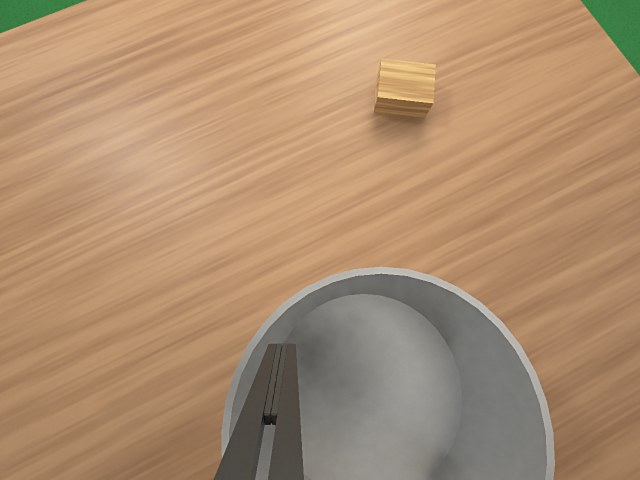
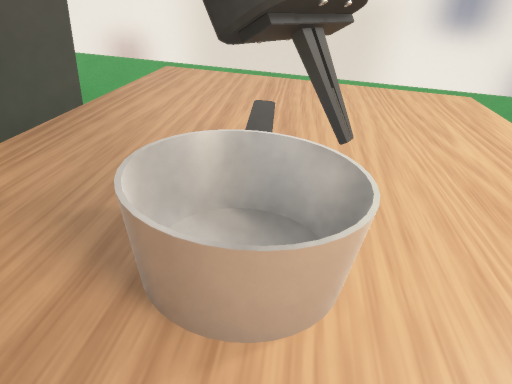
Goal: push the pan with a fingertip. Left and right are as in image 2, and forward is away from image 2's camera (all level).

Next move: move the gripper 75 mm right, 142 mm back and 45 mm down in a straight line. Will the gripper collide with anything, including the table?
No.
